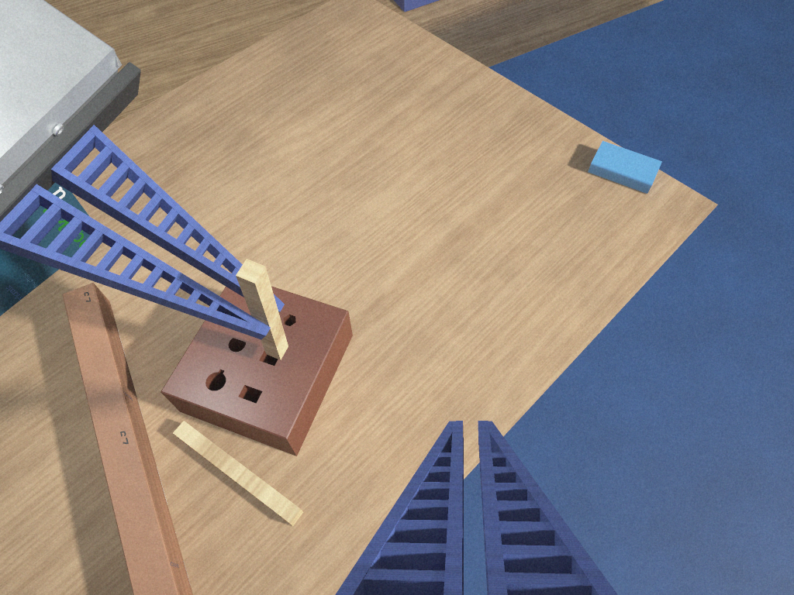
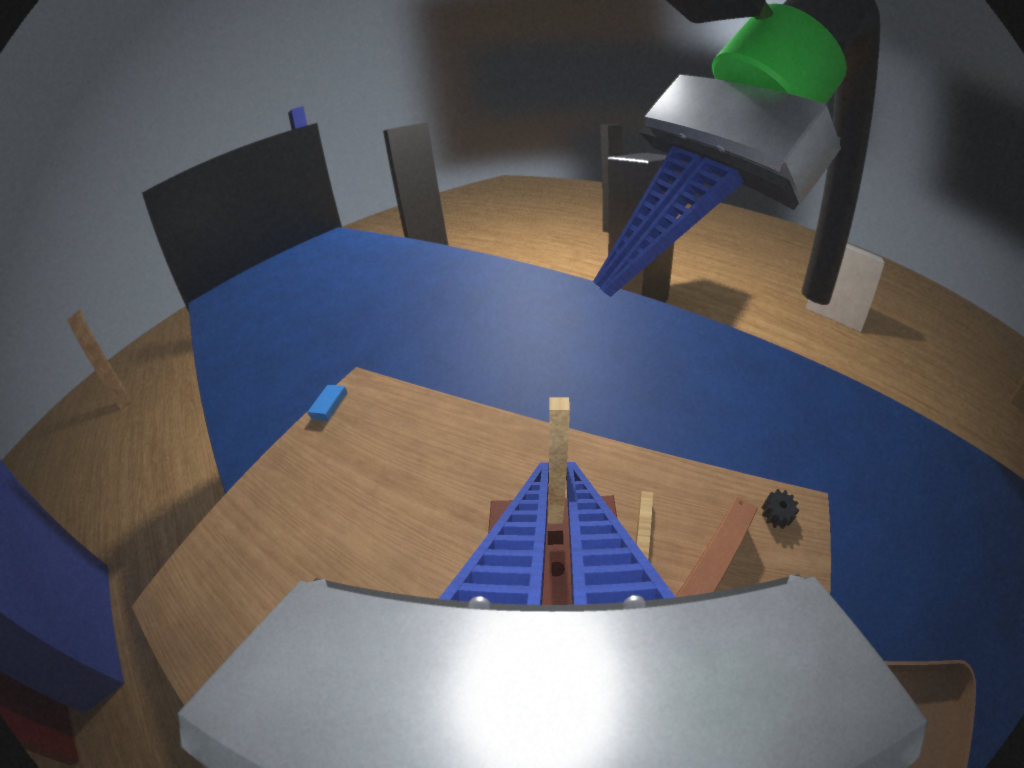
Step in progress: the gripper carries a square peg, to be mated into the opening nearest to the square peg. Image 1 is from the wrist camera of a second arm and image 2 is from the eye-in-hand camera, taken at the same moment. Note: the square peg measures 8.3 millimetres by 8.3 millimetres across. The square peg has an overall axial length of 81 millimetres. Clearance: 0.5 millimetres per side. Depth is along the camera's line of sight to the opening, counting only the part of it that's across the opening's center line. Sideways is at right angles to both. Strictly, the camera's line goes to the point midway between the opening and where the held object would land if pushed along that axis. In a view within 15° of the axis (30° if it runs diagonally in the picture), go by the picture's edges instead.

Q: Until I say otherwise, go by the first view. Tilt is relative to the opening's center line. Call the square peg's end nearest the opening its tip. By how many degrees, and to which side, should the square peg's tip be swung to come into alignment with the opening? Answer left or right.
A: 2 degrees, right
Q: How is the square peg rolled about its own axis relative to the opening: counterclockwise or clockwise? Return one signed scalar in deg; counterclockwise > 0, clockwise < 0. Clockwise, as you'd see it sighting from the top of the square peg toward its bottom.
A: -2
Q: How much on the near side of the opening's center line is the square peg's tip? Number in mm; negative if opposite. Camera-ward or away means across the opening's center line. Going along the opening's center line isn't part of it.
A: 5
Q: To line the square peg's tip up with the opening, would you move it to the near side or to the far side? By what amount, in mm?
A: Far side, 5 mm
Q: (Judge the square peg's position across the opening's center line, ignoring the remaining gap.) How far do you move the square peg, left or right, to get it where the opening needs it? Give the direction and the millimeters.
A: 4 mm left
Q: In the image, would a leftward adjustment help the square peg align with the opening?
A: Yes
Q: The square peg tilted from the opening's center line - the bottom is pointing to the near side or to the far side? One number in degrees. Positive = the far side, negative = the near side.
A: 5
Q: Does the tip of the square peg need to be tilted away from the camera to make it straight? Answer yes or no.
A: no
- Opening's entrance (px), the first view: [270, 355]
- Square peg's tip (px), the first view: [277, 350]
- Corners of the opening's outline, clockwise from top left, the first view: [266, 345], [282, 351], [274, 366], [258, 360]
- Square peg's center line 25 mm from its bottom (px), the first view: [270, 330]
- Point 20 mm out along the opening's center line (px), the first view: [262, 338]
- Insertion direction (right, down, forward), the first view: [0.01, 0.51, 0.86]
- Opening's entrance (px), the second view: [555, 537]
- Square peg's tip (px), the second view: [555, 517]
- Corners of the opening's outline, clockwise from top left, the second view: [547, 531], [563, 530], [563, 544], [547, 544]
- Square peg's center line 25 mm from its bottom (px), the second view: [556, 489]
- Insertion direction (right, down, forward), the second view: [0.10, 0.77, 0.63]
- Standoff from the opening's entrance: 12 mm
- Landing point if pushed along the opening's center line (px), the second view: [555, 527]
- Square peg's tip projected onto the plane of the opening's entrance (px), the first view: [281, 360]
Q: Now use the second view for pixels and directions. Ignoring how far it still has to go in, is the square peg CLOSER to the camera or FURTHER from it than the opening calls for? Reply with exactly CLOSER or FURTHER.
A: FURTHER
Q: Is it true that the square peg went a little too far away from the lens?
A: Yes
